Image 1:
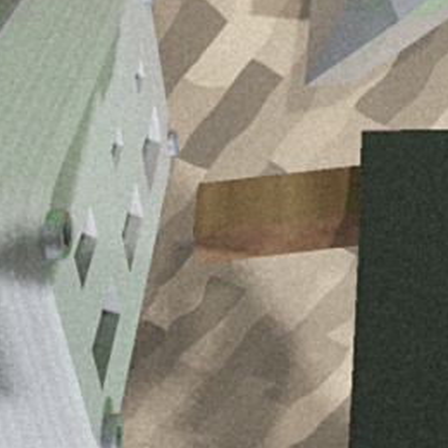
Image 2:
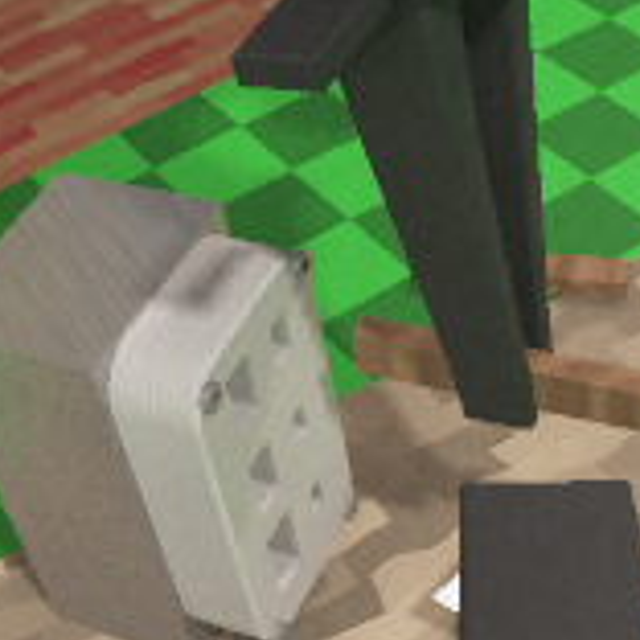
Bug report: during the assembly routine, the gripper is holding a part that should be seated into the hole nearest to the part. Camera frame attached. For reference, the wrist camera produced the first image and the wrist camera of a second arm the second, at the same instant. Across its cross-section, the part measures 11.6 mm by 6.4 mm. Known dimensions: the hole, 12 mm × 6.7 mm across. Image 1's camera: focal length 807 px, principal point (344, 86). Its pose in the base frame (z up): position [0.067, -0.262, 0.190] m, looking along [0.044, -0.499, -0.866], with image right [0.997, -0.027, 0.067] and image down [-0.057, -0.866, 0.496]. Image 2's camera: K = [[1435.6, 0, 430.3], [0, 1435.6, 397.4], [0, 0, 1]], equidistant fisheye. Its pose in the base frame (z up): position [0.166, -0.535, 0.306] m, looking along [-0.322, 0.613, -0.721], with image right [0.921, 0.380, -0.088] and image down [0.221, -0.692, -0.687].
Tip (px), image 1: (198, 222)
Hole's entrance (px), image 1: (86, 247)
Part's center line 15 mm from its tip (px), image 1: (295, 211)
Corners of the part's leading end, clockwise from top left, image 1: (197, 183), (204, 214), (199, 264), (192, 232)
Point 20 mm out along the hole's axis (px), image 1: (215, 238)
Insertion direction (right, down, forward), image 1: [-1.00, 0.06, -0.04]
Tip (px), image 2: (360, 344)
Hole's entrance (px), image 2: (280, 338)
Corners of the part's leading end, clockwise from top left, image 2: (362, 315), (368, 352), (358, 372), (352, 335)
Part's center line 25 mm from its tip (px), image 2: (469, 366)
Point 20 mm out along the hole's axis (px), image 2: (362, 358)
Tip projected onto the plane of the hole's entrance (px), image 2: (287, 327)
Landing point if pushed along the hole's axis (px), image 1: (81, 230)
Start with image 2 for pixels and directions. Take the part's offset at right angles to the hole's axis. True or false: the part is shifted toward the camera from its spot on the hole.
False
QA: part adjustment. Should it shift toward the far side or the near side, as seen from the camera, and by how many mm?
Near side, 2.2 mm
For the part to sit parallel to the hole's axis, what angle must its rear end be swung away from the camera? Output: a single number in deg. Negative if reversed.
-2.7
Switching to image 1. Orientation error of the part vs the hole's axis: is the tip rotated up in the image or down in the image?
Down
